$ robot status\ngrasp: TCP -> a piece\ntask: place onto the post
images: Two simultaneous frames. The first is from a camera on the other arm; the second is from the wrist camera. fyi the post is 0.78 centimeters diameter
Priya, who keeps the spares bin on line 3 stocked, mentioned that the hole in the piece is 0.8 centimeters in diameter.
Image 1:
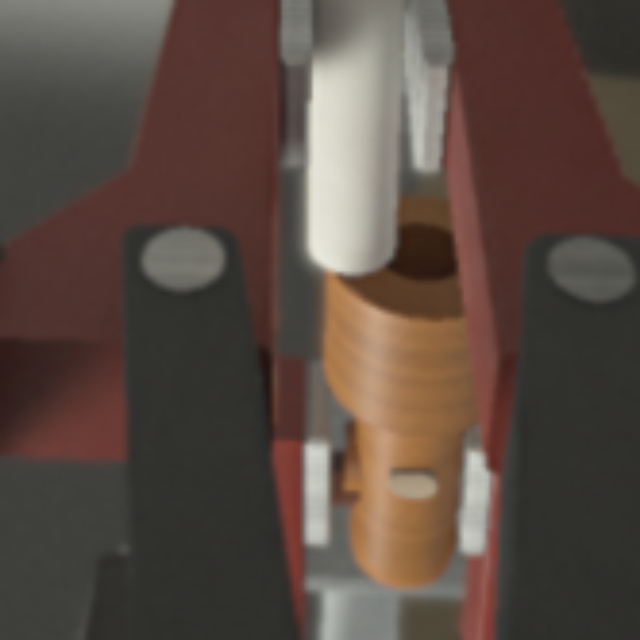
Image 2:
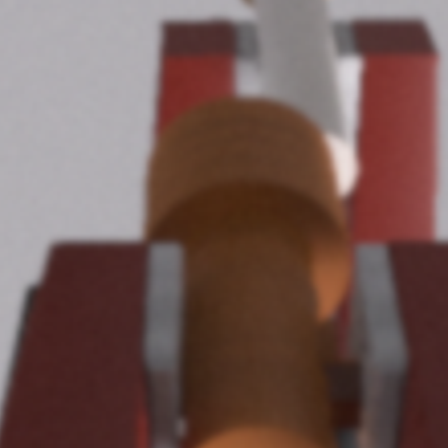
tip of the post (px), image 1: (350, 244)
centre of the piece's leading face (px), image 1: (422, 251)
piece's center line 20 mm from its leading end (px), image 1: (410, 413)
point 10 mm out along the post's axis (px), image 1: (348, 327)
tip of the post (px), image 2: (311, 171)
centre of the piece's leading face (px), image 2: (240, 176)
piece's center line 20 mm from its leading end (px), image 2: (248, 313)
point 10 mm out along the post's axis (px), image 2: (320, 234)
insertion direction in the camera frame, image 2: [0.07, -0.57, 0.82]
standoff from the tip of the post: 0 mm
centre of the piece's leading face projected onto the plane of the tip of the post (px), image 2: (240, 175)
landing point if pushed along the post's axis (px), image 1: (422, 249)
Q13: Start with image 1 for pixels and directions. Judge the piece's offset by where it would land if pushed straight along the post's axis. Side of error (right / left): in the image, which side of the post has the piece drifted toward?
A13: Right
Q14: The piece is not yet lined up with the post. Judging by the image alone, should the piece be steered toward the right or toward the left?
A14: Toward the left
